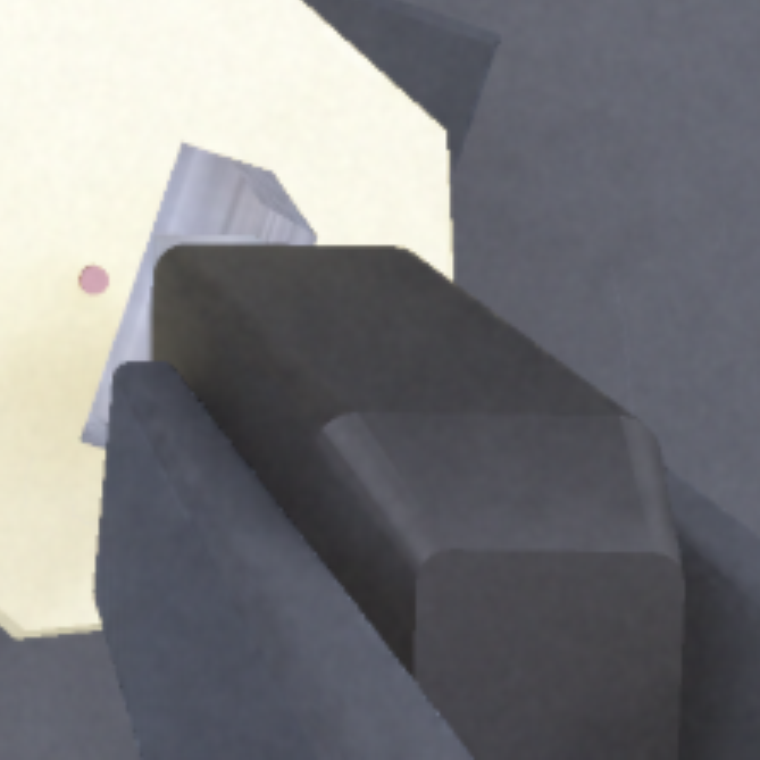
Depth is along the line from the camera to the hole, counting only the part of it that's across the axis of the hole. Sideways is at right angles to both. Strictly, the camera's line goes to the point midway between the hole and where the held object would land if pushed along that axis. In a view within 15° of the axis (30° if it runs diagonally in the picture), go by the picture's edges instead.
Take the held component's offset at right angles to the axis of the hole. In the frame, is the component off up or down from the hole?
down
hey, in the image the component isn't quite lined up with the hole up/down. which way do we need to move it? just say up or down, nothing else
up
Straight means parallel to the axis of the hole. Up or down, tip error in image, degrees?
Up 5°
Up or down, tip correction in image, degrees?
Down 5°
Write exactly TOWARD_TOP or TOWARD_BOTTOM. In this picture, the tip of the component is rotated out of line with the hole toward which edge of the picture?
TOWARD_TOP
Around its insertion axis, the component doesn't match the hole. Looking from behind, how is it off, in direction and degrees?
Counter-clockwise by 19°
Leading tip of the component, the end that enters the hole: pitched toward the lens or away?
Away
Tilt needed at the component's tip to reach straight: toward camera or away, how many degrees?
Toward, 3°
